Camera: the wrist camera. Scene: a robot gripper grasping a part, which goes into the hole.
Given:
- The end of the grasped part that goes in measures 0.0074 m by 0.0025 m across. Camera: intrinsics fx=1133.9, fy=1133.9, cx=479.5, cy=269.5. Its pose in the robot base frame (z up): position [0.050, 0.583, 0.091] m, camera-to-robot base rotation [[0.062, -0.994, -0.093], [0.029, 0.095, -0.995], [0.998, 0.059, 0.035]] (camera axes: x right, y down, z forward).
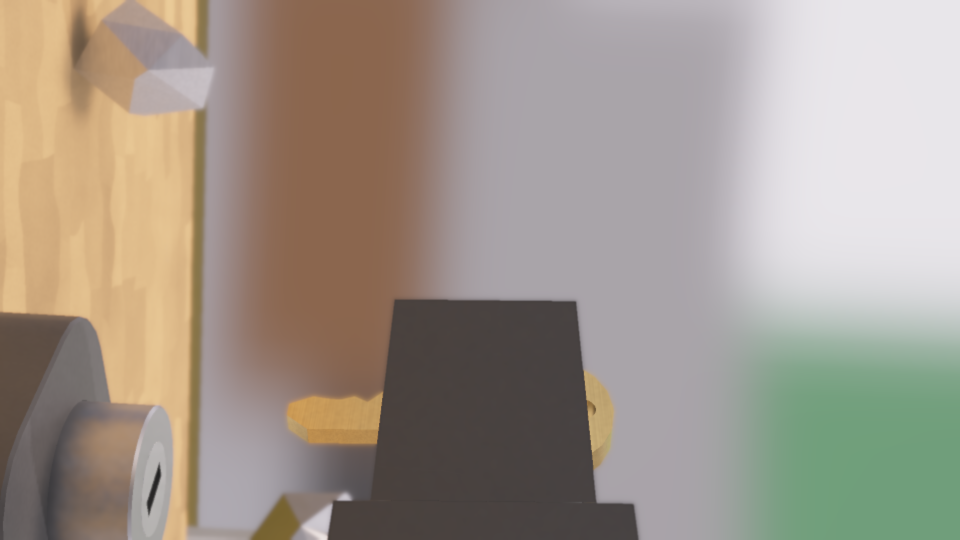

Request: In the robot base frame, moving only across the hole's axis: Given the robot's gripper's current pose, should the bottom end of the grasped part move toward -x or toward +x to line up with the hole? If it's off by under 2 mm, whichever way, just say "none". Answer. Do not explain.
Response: -x
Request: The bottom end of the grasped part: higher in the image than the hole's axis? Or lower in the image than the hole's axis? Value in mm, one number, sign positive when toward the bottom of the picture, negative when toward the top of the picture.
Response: -10.7
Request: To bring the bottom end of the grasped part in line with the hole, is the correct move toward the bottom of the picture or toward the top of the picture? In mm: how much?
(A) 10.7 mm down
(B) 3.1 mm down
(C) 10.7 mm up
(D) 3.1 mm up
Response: A
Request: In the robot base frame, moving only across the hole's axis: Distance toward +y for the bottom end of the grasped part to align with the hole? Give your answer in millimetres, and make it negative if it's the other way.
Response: -14.0
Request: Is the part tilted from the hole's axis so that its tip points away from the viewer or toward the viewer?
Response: away
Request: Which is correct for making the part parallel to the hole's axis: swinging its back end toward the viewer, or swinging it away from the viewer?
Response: away
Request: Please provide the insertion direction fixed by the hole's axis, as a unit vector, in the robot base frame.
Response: [0.00, 0.00, -1.00]
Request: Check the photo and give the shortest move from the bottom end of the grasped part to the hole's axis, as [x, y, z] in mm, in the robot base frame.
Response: [-14.9, -14.0, 0.0]
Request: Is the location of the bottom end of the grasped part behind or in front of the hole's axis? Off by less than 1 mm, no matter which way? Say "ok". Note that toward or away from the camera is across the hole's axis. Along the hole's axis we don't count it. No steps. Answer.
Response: in front
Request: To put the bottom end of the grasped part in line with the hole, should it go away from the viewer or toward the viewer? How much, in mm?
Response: 17.4 mm away
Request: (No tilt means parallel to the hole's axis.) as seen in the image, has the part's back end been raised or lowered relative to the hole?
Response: it's been raised.
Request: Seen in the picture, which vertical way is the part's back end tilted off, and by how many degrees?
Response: Up, 2.4°
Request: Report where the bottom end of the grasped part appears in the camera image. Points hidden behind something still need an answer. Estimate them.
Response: [288, 416]
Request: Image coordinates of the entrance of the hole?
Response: [153, 488]
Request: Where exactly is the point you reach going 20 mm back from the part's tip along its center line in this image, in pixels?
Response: [442, 417]
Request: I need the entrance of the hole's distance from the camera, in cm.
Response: 17.1 cm
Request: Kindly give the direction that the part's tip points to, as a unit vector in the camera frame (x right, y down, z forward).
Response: [-1.00, -0.01, 0.00]
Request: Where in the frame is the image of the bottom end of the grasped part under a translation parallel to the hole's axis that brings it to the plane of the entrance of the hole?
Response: [129, 407]
